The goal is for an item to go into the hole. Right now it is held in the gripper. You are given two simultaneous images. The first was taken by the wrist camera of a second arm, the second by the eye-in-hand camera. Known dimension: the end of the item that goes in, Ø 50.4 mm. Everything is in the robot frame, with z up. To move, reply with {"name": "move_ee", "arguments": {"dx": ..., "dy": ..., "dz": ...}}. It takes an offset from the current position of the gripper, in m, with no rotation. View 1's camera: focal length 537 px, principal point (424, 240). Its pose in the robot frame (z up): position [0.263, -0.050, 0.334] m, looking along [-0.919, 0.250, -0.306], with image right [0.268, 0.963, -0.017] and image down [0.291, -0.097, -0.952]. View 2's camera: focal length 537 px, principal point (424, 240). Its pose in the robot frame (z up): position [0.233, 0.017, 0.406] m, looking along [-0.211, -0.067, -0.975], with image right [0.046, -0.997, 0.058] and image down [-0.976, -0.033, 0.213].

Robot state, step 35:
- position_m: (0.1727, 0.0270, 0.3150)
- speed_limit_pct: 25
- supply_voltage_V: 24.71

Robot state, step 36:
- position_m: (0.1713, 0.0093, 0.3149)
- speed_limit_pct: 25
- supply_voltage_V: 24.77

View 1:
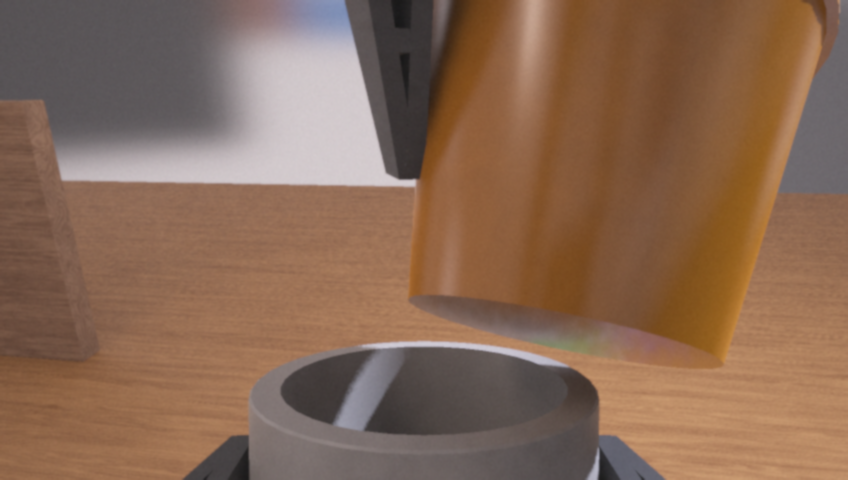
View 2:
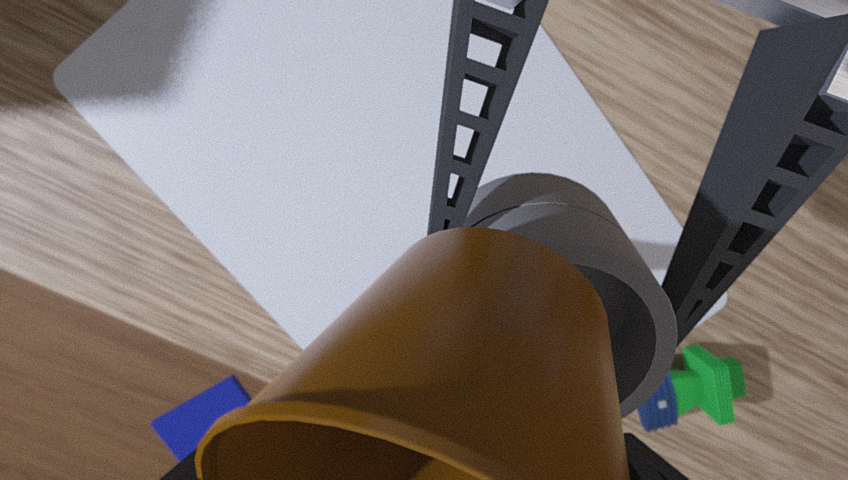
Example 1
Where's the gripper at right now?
(0.1713, 0.0093, 0.3149)
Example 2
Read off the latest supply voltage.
24.77 V
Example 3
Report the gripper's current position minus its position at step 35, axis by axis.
(-0.0014, -0.0177, -0.0001)
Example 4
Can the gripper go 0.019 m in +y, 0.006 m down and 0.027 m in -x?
{"name": "move_ee", "arguments": {"dx": -0.0270, "dy": 0.0190, "dz": -0.0060}}
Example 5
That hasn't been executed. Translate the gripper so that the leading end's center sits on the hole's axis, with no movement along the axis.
{"name": "move_ee", "arguments": {"dx": -0.0168, "dy": -0.0180, "dz": -0.0028}}
